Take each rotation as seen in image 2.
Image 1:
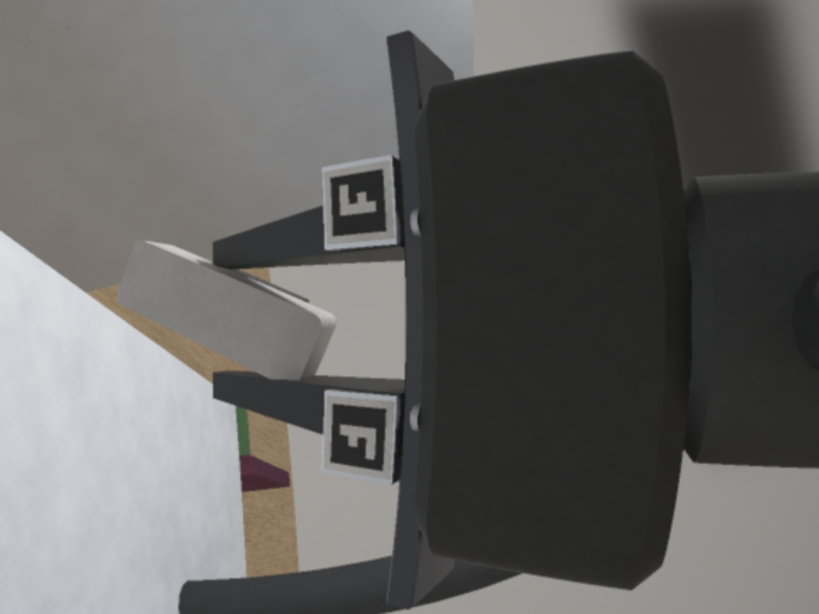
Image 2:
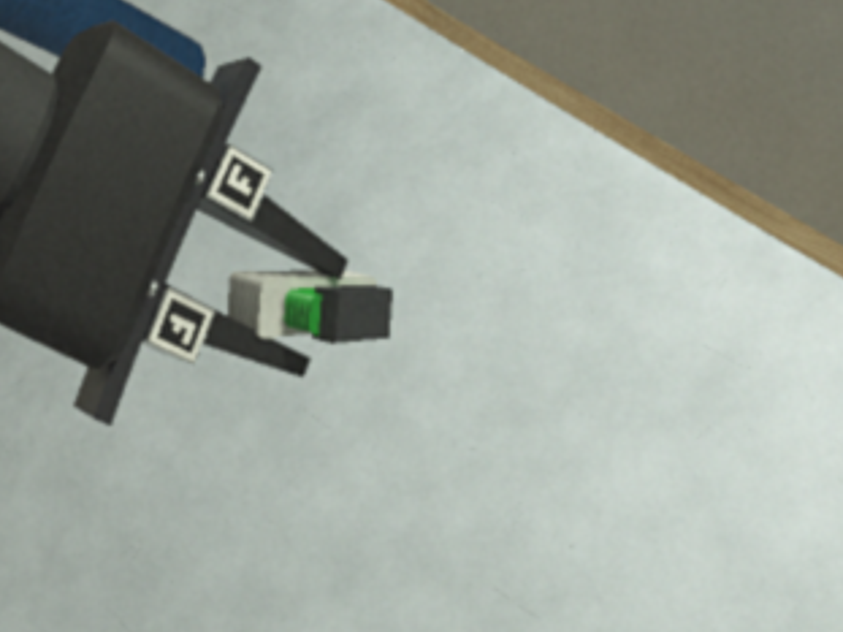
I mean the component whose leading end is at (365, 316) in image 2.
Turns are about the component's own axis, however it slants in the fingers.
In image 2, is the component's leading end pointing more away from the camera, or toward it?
toward
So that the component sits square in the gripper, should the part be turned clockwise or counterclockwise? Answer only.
clockwise
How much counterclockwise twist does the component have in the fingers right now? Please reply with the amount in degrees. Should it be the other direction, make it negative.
23
